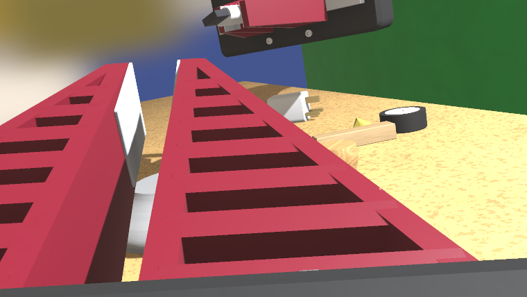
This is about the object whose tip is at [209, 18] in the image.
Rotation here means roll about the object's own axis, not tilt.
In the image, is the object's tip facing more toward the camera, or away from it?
toward

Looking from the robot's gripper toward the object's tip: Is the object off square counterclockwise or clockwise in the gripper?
clockwise
